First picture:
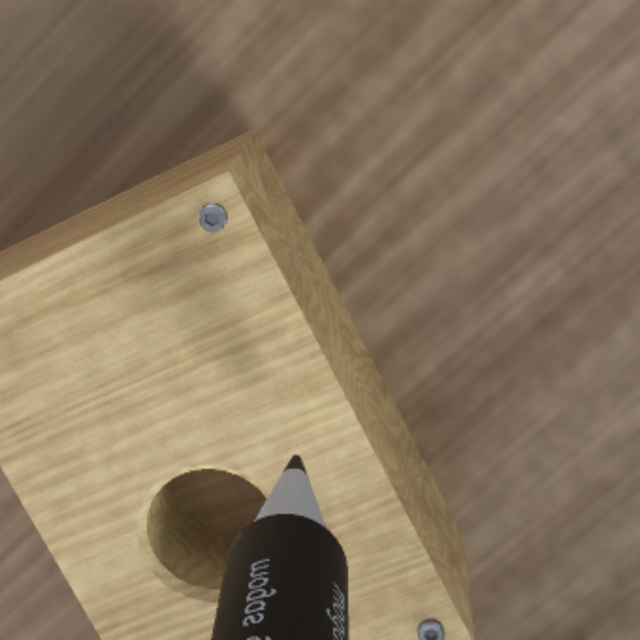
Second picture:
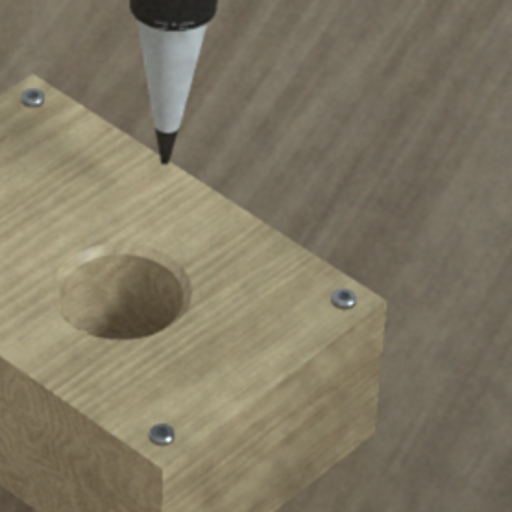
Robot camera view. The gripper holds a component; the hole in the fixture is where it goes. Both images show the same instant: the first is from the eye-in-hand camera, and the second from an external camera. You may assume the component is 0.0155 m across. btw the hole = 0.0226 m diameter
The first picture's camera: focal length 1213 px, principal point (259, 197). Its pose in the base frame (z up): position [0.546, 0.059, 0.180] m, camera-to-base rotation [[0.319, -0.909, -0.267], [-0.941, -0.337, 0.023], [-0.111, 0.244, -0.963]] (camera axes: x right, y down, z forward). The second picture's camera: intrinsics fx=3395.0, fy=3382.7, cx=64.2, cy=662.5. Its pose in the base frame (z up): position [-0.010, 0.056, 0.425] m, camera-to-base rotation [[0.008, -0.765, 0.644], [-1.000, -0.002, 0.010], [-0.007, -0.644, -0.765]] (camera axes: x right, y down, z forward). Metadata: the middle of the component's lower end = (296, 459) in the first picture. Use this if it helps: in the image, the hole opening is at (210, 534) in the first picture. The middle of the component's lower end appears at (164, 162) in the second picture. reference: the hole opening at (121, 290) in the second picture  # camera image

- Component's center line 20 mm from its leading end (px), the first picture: (291, 518)
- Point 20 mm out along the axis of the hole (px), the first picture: (191, 601)
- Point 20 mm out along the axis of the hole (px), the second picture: (122, 208)
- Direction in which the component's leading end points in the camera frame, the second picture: [-0.02, 0.69, 0.72]
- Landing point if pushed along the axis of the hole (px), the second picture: (164, 203)
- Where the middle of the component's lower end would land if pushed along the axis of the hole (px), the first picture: (301, 431)
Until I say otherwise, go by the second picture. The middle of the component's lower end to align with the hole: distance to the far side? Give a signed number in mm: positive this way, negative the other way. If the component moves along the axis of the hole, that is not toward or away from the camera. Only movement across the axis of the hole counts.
-23
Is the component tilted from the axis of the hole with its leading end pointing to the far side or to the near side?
Near side
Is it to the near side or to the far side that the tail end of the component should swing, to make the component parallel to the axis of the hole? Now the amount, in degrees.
4° to the near side
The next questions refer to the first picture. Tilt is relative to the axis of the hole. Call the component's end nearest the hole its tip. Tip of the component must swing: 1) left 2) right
2
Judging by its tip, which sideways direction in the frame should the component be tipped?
Right
